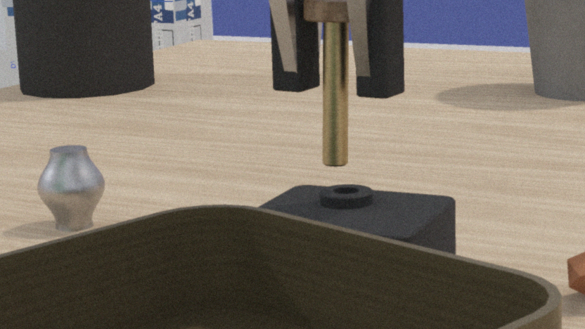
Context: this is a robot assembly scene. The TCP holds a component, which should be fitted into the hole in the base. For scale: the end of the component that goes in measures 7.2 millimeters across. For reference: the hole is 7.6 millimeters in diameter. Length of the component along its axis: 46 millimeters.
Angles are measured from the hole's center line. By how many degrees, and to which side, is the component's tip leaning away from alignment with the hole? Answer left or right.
1.9 degrees, left
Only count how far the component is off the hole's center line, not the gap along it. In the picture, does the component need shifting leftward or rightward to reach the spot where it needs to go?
It needs shifting rightward.
